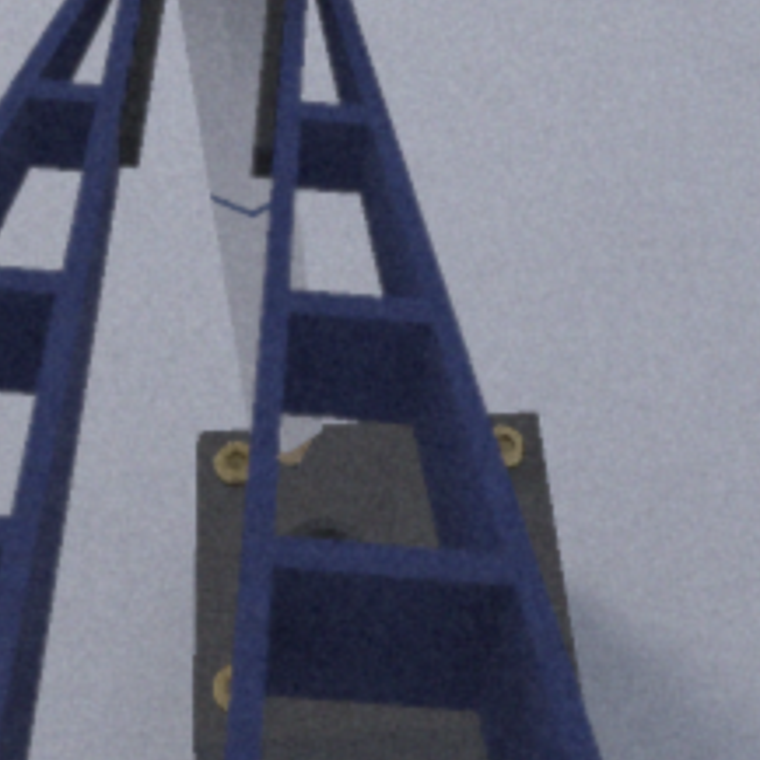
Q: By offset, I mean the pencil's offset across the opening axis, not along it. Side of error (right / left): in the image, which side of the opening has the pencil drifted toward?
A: Left

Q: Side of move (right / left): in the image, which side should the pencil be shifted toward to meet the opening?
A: Right

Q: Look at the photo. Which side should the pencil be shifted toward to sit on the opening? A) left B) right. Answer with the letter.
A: B

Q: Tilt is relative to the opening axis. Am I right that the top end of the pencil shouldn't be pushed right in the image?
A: No

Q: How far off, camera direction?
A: 9.3 mm too far from the camera.

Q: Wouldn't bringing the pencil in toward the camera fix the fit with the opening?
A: Yes

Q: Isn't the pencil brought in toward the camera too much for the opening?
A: No
